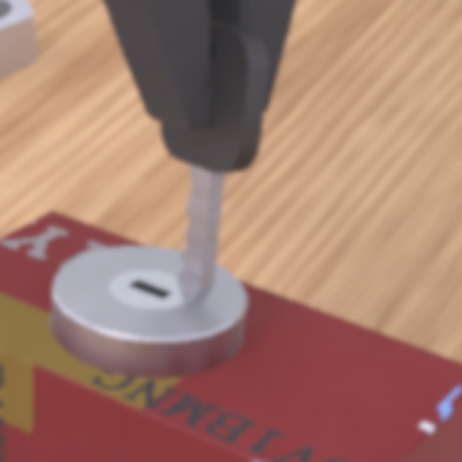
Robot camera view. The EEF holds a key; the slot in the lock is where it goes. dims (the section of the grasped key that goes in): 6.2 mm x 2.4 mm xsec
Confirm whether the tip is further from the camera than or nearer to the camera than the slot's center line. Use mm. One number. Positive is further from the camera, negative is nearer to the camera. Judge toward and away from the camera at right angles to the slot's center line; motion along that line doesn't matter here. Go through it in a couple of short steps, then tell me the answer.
Tip at (192, 301), slot at (150, 289)
Gap along the axis ≈ 0.6 mm
Pushed straight in, it lands at (192, 305)
Its miss has a component of 11.9 px nearer to the camera
Scale that way ≈ 3.24 px/mm
Offset = 11.9 / 3.24 = 3.7 mm
=> -3.7
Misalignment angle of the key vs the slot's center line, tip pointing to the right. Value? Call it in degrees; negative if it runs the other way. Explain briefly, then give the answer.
Tip at (192, 301)
30 mm back along its center line: (212, 89)
If it were straight, that would be at (212, 102)
The difference has a component of 0.0 px to the left
At about 7.36 px/mm, that's 0.0 / 7.36 = 0.0 mm
Its rear end leans asin(0.0 / 30) = 0° that way
=> 0
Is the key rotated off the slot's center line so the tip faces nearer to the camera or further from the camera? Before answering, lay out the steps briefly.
If it were straight, the key would be seen about 62° from end-on
It's seen about 74° from end-on
Its rear end leans 74 - 62 = 12° further from the camera, so its tip points nearer to the camera
=> Nearer
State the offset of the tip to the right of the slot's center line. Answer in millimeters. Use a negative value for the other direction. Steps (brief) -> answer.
Tip at (192, 301), slot at (150, 289)
Gap along the axis ≈ 0.6 mm
Pushed straight in, it lands at (192, 305)
Its miss has a component of 43.5 px to the right
Scale that way ≈ 6.74 px/mm
Offset = 43.5 / 6.74 = 6.5 mm
=> 6.5
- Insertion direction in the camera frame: [-0.07, 0.79, 0.61]
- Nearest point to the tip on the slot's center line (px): (150, 285)
